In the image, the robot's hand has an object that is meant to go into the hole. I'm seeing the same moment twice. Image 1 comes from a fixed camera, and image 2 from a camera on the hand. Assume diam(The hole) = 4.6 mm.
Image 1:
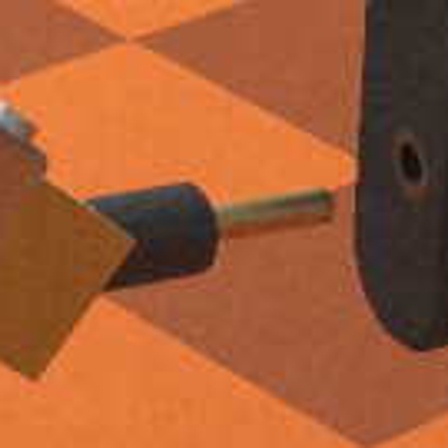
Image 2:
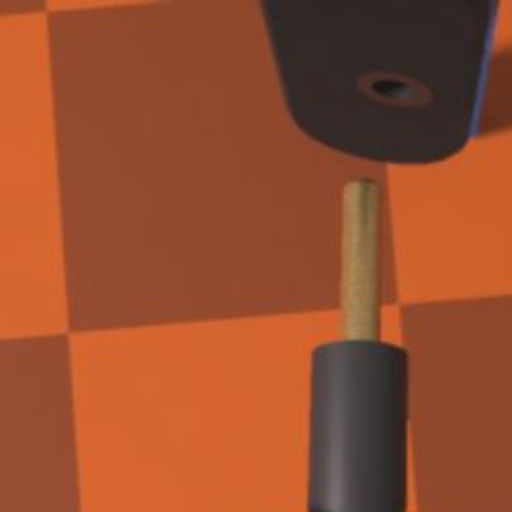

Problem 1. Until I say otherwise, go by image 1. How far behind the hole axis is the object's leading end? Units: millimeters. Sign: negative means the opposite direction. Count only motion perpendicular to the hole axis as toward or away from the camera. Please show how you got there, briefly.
Image 1: tip at (328, 203), hole at (410, 164)
Image 2: tip at (363, 184), hole at (394, 89)
Let g be the gap along the axis, d the offset away from image 1's camera, and s the offset downward in image 1
s ≈ 2.3 mm
In image 1 it looks 9.3 mm out along the axis: 0.89 g + 0.45 d = 9.3
In image 2 it looks -1.3 mm across the axis (right is positive): -0.81 d + 0.58 s = -1.3
Solving: g = 8.8 mm, d = 3.3 mm
Answer: +3.3

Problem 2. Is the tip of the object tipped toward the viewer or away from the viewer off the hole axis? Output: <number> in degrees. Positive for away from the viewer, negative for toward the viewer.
+12
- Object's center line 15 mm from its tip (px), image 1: (213, 224)
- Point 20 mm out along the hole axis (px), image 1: (239, 199)
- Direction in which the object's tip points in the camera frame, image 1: [0.72, -0.12, 0.68]
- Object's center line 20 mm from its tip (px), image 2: (359, 374)
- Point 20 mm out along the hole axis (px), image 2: (357, 286)
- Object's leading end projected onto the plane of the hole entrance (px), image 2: (379, 101)
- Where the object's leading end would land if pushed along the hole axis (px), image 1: (401, 188)
